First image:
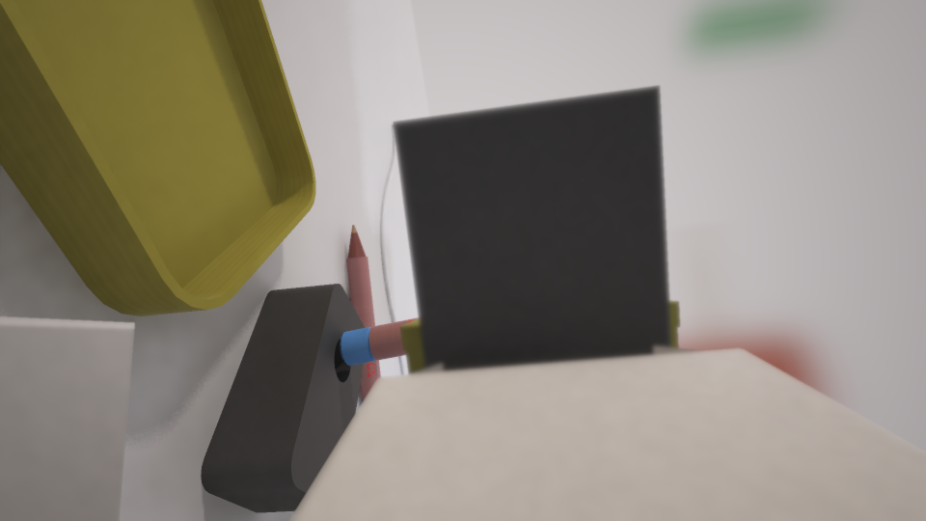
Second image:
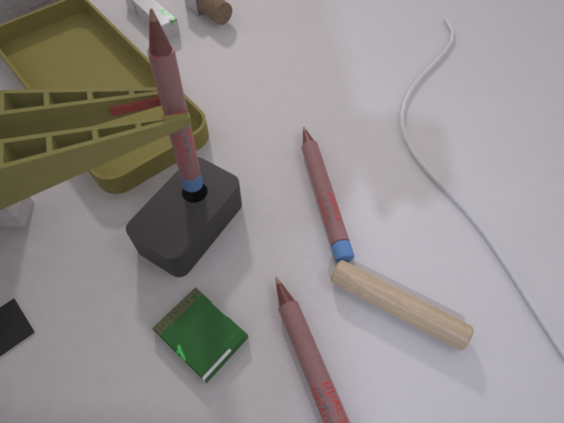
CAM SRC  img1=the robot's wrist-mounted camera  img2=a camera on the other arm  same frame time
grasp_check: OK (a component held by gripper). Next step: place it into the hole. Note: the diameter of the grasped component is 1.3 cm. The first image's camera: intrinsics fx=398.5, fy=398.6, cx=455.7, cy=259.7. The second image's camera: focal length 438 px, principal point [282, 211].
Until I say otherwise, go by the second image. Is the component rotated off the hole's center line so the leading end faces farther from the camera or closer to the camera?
closer

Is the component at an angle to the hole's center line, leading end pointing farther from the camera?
no

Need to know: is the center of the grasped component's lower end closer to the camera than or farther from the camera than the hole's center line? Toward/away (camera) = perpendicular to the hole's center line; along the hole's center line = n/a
farther

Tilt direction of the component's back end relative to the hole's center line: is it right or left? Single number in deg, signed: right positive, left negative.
1
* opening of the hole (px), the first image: [343, 359]
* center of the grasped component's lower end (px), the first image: [345, 348]
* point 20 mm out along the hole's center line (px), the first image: [393, 355]
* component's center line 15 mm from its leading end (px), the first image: [383, 341]
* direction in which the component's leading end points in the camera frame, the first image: [-0.98, 0.20, 0.07]
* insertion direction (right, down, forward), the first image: [-0.99, 0.10, 0.09]
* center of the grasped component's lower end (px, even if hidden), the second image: [193, 185]
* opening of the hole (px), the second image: [194, 192]
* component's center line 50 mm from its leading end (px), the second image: [179, 126]
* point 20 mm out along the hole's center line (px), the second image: [189, 173]
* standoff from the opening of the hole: 1.6 mm
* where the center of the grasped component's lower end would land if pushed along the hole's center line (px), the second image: [193, 187]
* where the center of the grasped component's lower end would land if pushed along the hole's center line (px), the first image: [341, 349]
